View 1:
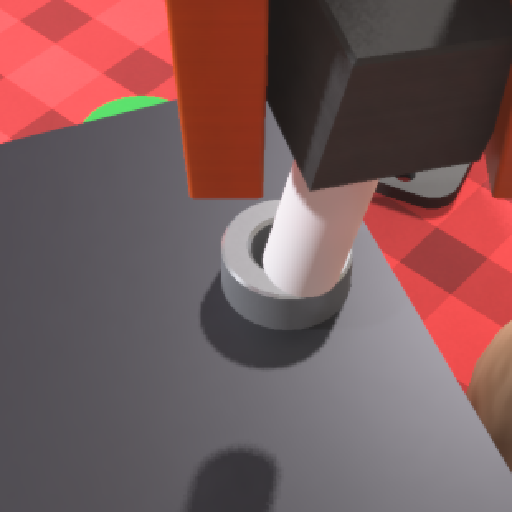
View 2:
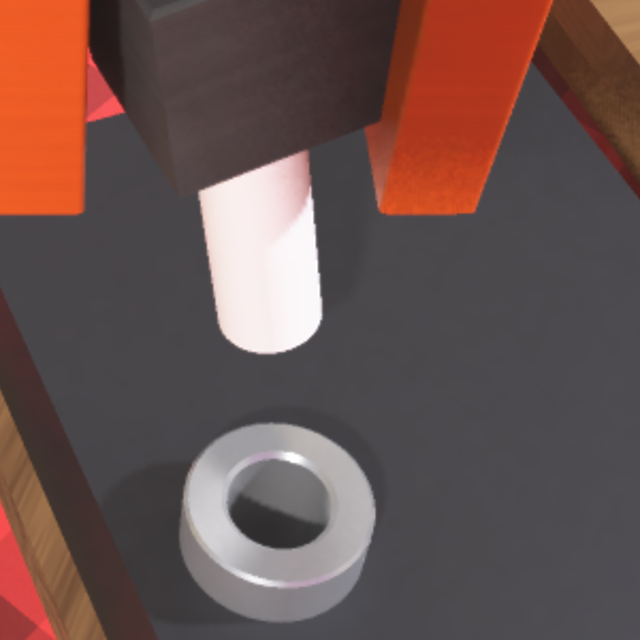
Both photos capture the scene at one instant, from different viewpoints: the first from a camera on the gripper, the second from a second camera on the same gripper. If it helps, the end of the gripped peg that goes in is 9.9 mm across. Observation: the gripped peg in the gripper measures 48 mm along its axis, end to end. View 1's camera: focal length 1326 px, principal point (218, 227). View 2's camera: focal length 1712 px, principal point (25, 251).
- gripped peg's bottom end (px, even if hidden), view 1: (300, 266)
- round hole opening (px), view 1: (287, 245)
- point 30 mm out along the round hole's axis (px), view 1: (294, 82)
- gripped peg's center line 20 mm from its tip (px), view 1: (338, 164)
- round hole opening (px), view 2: (279, 500)
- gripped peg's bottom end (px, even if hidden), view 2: (269, 316)
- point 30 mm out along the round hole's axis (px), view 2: (318, 310)
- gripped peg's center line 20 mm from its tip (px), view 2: (252, 167)
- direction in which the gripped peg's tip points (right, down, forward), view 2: [0.18, 0.68, 0.71]
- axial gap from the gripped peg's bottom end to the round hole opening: 11.4 mm
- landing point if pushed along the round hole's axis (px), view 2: (258, 385)
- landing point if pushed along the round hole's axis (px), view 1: (297, 322)
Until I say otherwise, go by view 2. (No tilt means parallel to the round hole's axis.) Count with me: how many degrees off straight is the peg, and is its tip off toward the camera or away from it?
2 degrees, toward the camera.
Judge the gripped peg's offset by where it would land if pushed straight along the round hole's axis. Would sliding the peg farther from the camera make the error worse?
Yes
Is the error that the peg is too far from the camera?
Yes
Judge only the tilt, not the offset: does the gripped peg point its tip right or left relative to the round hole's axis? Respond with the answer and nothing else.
right
